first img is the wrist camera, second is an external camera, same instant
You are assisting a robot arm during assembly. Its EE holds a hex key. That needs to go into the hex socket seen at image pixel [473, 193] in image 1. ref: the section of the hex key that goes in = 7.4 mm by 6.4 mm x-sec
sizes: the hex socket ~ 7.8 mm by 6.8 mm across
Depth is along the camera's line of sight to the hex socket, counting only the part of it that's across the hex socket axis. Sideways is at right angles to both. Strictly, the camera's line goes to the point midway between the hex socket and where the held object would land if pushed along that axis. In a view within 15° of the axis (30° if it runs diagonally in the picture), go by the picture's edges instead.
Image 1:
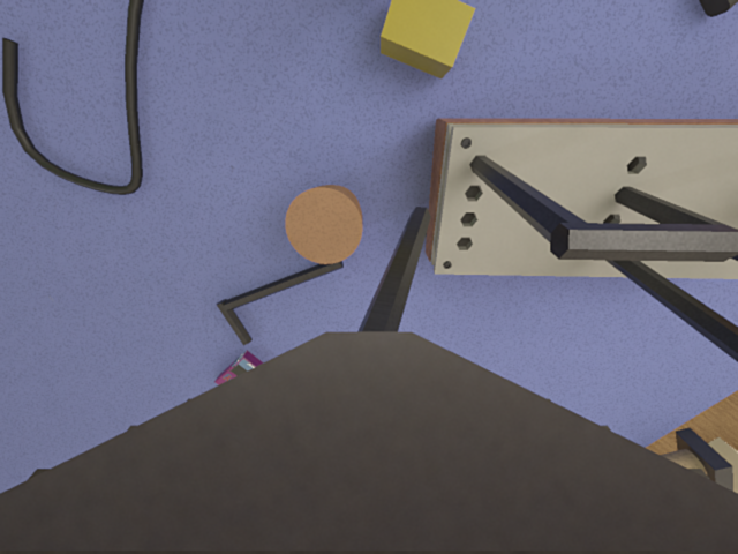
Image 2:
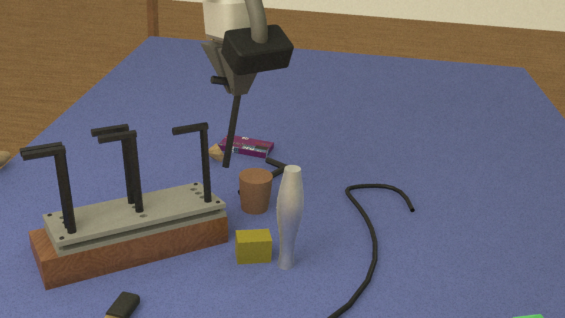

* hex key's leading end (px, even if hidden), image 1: x=420, y=215
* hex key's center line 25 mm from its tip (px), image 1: x=409, y=245
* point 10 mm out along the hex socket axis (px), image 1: x=480, y=200
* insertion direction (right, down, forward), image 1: [0.03, -0.53, 0.85]
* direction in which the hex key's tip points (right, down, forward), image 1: [0.27, -0.52, 0.81]
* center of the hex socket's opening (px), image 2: x=203, y=197
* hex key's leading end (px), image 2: x=225, y=167
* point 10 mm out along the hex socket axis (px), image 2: x=202, y=187
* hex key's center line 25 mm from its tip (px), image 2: x=229, y=141
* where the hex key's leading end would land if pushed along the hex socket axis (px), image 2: x=226, y=191
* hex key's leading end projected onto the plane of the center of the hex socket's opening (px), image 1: x=414, y=194

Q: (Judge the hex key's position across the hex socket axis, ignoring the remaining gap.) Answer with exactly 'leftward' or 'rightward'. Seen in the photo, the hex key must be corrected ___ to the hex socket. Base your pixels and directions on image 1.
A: rightward

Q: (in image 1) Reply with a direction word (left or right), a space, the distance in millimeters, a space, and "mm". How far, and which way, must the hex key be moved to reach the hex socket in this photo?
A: right 21 mm
